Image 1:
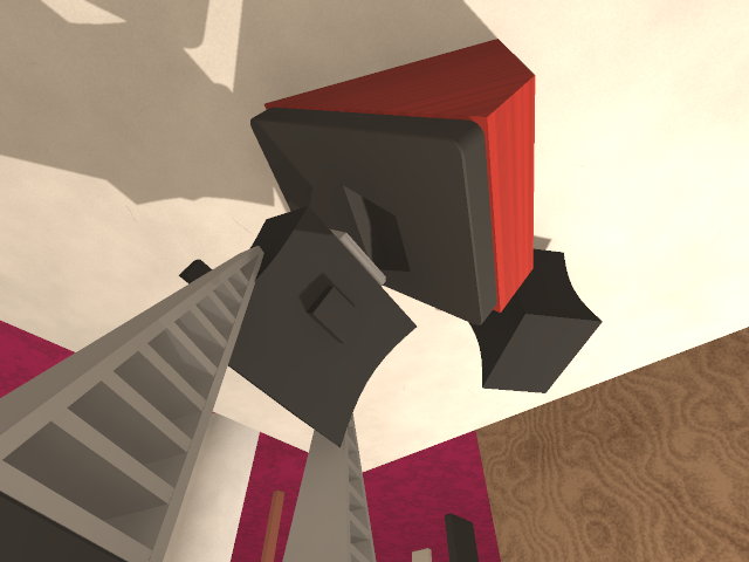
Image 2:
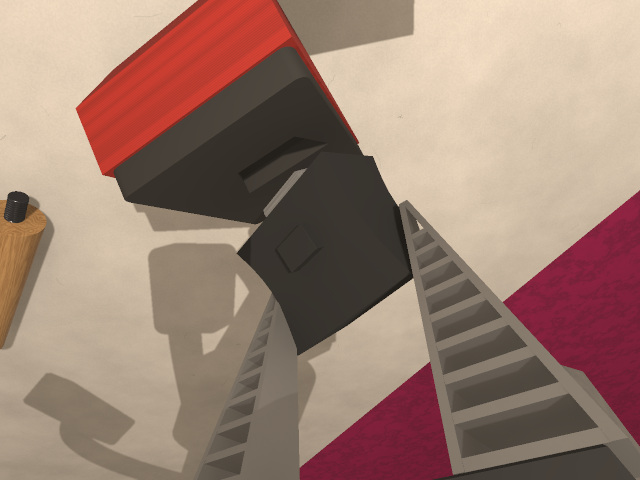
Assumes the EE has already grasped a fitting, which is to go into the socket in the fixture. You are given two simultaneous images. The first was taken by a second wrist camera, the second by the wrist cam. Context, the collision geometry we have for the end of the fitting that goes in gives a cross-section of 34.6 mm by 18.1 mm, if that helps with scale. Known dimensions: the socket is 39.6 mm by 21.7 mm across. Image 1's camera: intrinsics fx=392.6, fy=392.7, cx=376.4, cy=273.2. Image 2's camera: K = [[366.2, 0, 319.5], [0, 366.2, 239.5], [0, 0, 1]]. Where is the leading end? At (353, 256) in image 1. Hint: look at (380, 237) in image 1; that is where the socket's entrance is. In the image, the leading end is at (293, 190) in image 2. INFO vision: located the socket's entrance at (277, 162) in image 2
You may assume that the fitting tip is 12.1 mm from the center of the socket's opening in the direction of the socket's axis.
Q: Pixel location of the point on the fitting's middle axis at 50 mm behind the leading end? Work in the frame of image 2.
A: (368, 300)
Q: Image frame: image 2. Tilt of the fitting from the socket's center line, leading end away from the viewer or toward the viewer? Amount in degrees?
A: Away, 6°
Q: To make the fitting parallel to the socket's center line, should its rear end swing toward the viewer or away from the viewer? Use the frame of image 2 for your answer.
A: Away
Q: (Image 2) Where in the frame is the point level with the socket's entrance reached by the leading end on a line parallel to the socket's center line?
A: (280, 164)
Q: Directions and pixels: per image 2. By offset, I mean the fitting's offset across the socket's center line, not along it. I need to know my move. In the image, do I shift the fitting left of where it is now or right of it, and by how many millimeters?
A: Left of it, 0.6 mm
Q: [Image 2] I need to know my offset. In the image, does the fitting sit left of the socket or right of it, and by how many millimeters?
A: Right of it, 0.6 mm
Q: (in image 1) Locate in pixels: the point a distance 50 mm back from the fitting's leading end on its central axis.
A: (257, 378)
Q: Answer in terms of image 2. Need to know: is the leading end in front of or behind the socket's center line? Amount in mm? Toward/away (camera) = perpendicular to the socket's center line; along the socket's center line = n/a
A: Behind, 2.3 mm
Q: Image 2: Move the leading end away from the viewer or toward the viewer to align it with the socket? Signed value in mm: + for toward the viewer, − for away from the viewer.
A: +2.3
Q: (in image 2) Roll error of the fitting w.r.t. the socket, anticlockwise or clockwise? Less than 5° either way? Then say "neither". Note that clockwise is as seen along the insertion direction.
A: Anticlockwise
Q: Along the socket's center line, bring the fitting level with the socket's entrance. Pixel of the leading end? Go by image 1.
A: (375, 236)
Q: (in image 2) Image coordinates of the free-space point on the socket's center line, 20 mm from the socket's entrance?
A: (300, 207)
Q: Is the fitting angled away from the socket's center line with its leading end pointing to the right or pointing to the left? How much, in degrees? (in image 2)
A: Left, 7°
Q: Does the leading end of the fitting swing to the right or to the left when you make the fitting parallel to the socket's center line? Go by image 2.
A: Right
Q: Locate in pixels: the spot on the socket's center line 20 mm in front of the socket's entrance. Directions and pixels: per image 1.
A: (342, 272)
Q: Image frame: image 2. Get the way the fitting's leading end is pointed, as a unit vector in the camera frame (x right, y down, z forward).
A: [-0.54, -0.80, 0.26]
